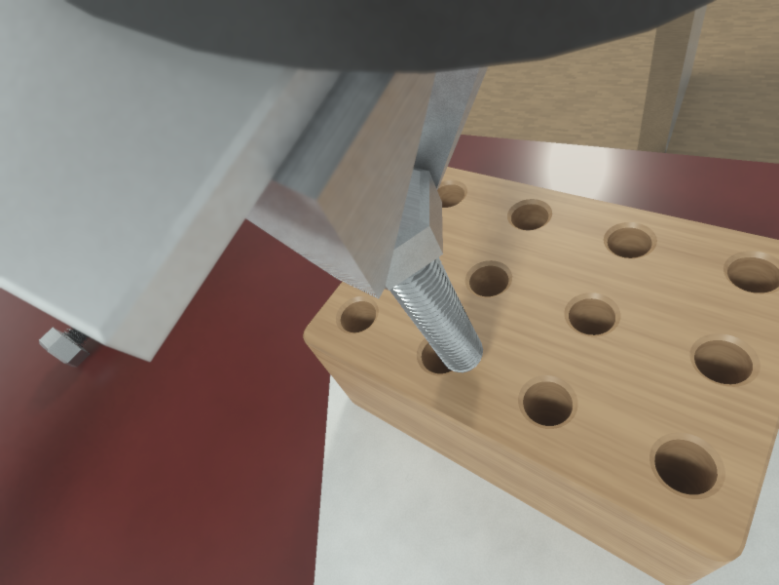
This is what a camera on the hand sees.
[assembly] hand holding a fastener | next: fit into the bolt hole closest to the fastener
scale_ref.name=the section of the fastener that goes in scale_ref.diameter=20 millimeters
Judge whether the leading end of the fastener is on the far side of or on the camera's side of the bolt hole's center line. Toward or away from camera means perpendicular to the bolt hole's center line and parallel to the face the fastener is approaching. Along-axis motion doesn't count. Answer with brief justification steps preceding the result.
Tip at (462, 352), bolt hole at (441, 352)
Gap along the axis ≈ 8.2 mm
Pushed straight in, it lands at (464, 361)
Its miss has a component of 15.2 px towards the camera
Scale that way ≈ 1.82 px/mm
Offset = 15.2 / 1.82 = 8.4 mm
=> camera's side
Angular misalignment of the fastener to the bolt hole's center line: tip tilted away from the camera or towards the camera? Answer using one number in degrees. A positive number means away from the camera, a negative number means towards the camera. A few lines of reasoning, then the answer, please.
If it were straight, the fastener would be seen about 30° from end-on
It's seen about 24° from end-on
Its upper end leans 30 - 24 = 6° towards the camera, so its tip points away from the camera
=> 6
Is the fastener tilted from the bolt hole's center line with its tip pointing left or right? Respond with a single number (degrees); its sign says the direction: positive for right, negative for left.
6
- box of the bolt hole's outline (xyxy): [420, 334, 461, 371]
